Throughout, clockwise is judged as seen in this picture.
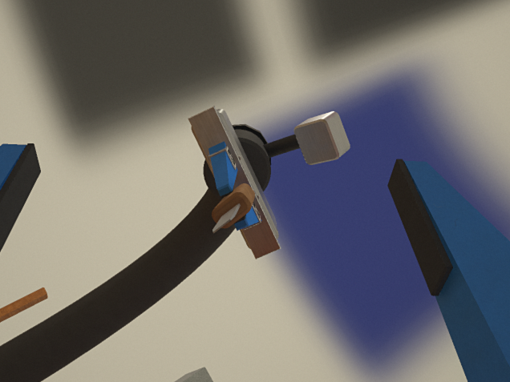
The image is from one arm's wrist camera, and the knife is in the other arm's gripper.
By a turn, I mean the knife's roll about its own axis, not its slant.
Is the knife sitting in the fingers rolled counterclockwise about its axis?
Yes
